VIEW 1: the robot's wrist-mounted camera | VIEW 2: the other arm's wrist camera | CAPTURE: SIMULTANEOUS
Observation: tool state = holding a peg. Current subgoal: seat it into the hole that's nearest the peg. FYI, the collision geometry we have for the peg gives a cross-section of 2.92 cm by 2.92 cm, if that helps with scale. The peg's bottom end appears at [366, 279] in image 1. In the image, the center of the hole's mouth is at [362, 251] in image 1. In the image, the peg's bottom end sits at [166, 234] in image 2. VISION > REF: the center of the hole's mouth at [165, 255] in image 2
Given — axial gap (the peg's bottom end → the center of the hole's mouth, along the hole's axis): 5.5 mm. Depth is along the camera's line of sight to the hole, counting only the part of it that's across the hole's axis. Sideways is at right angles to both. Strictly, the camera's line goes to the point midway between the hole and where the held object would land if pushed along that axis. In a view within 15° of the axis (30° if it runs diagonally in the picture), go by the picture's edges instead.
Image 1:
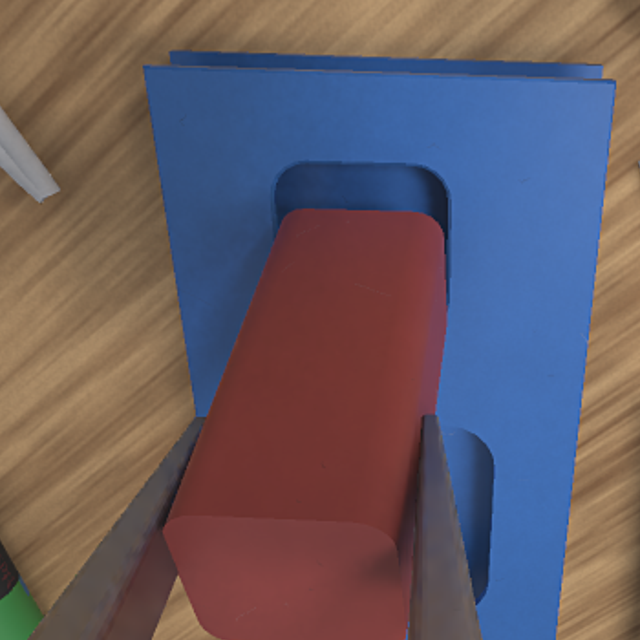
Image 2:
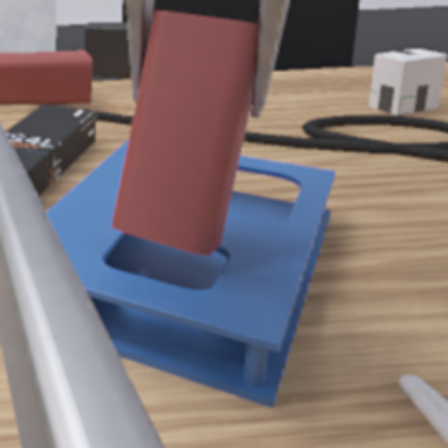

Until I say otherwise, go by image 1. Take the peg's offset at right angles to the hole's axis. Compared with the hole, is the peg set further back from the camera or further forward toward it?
Further back
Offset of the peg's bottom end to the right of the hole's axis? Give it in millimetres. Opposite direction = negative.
2.0
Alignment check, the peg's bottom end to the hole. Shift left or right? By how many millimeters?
2.0 mm left
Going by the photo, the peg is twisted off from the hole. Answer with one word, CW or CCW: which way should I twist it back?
CW
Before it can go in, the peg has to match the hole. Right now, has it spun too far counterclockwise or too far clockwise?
counterclockwise
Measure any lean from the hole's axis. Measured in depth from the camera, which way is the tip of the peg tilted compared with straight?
Toward the camera
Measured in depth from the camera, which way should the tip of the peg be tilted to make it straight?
Away from the camera
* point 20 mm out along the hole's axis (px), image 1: [352, 291]
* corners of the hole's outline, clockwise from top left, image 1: [270, 163], [448, 168], [446, 330], [284, 326]
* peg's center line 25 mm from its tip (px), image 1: [344, 370]
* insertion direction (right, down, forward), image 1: [-0.02, -0.52, 0.85]
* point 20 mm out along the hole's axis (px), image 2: [169, 196]
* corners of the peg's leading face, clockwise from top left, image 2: [106, 227], [131, 215], [223, 241], [208, 257]
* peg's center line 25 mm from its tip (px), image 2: [182, 157]
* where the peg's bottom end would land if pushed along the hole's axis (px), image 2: [165, 250]
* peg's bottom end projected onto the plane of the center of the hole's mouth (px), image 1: [369, 269]
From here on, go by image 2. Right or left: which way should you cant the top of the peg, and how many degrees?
Left, 7 degrees
